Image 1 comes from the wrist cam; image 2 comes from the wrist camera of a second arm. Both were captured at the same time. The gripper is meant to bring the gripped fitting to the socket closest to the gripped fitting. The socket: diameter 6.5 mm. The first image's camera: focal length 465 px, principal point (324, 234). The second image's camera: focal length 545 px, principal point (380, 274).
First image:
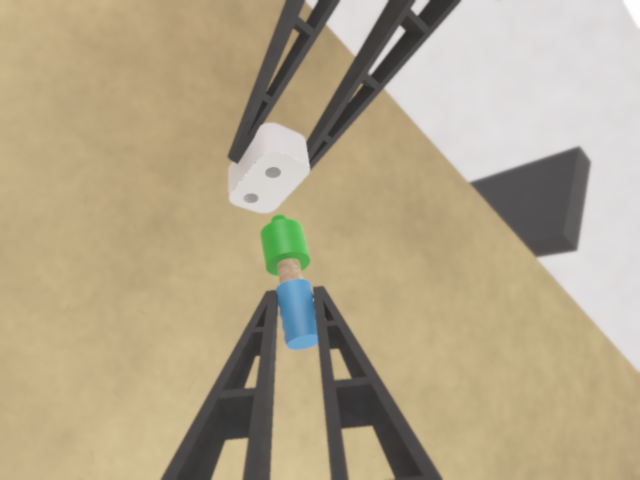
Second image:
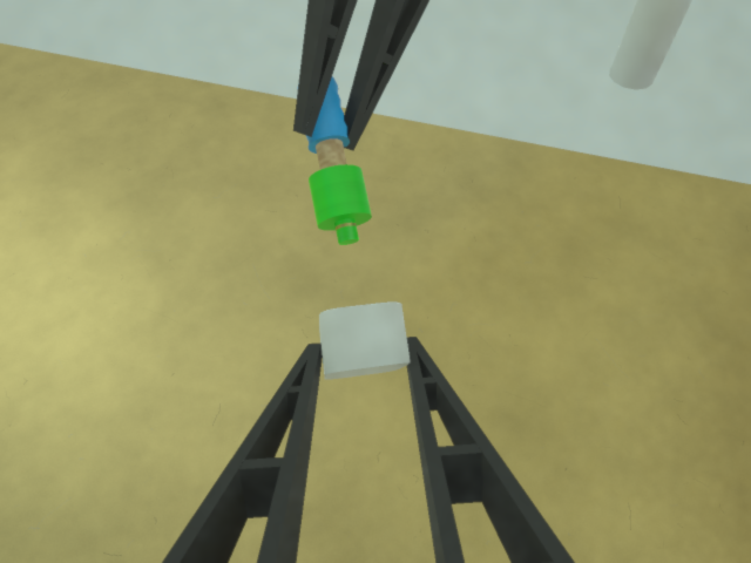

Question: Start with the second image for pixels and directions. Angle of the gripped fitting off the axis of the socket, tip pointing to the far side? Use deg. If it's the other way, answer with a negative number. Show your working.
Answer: Tip at (348, 242)
30 mm back along its center line: (329, 145)
If it were straight, that would be at (336, 147)
The difference has a component of 2.7 px to the near side
At about 1.54 px/mm, that's 2.7 / 1.54 = 1.8 mm
Its back end leans asin(1.8 / 30) = 3° that way, so its tip points to the far side
Answer: 3
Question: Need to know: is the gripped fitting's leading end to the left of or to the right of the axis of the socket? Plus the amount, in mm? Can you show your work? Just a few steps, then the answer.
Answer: Tip at (348, 242), socket at (367, 311)
Gap along the axis ≈ 21.0 mm
Pushed straight in, it lands at (358, 313)
Its miss has a component of 9.1 px left
Scale that way ≈ 3.6 px/mm
Offset = 9.1 / 3.6 = 2.5 mm
Answer: 2.5 mm left
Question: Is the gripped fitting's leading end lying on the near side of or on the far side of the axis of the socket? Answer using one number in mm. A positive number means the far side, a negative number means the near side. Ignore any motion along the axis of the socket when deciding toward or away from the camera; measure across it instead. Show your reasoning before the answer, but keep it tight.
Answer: The second image: tip at (348, 242), socket at (367, 311)
The first image: tip at (278, 219), socket at (273, 172)
Let g be the gap along the axis, d the offset away from the second image's camera, and s the offset to the right in the second image
s ≈ -2.5 mm
In the second image it looks 20.4 mm out along the axis: 0.99 g - 0.16 d = 20.4
In the first image it looks 0.6 mm across the axis (right is positive): -0.65 d - 0.76 s = 0.6
Solving: g = 20.9 mm, d = 2.0 mm
Answer: 2.0
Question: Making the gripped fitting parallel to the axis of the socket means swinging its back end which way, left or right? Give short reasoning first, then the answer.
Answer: Tip at (348, 242)
30 mm back along its center line: (329, 145)
If it were straight, that would be at (336, 147)
The difference has a component of 7.1 px left
At about 3.35 px/mm, that's 7.1 / 3.35 = 2.1 mm
Its back end leans asin(2.1 / 30) = 4° that way, so its tip points right
Answer: Right
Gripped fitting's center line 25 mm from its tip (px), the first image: (290, 275)
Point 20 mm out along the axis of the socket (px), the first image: (276, 212)
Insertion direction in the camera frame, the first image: [-0.13, -0.81, 0.57]
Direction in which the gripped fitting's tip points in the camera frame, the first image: [-0.22, -0.80, 0.55]
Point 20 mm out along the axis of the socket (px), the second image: (357, 242)
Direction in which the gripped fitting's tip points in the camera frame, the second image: [0.21, 0.97, -0.16]
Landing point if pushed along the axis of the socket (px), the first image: (274, 177)
